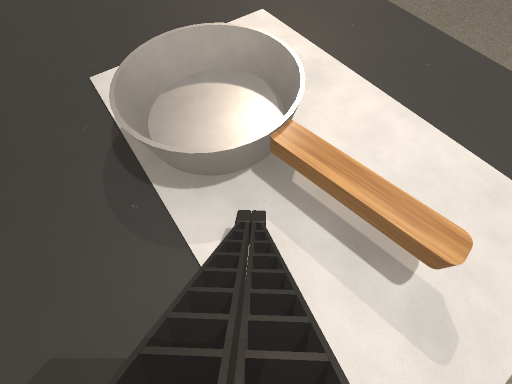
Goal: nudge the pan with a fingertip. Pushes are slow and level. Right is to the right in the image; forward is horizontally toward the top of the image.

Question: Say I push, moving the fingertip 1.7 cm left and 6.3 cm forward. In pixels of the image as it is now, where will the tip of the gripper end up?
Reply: [230, 140]

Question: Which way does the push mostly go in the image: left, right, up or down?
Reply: up

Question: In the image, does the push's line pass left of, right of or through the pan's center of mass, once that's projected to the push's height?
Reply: Through it

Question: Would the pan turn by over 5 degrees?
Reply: No

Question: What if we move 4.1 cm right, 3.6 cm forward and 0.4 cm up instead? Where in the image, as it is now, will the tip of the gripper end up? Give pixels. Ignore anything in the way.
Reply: [312, 167]

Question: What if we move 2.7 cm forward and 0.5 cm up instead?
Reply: [251, 178]

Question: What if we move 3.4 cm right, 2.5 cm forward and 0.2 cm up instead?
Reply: [303, 184]
